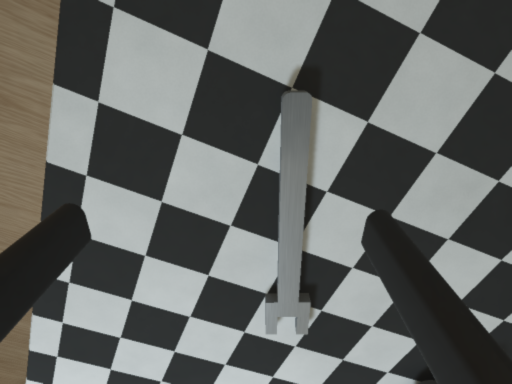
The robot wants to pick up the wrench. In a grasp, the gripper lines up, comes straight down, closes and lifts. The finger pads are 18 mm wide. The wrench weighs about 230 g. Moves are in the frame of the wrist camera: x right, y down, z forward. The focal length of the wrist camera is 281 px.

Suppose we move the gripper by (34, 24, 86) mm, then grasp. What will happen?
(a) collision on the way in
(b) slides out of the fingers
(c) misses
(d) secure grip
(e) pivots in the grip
d
